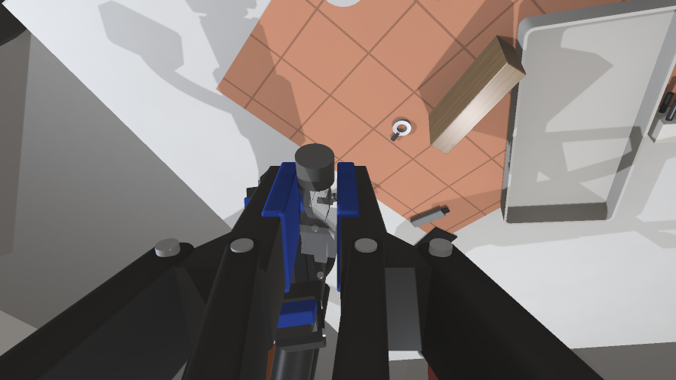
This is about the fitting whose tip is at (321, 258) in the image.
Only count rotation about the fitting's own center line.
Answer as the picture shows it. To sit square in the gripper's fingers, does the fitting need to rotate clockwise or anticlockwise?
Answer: anticlockwise
